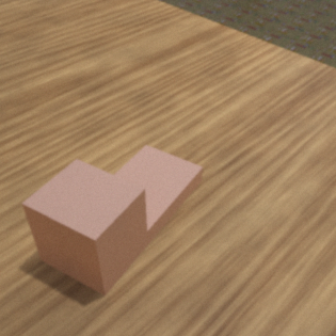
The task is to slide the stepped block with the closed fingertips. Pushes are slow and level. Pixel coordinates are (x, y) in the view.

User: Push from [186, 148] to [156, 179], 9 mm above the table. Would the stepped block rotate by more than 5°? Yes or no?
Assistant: No
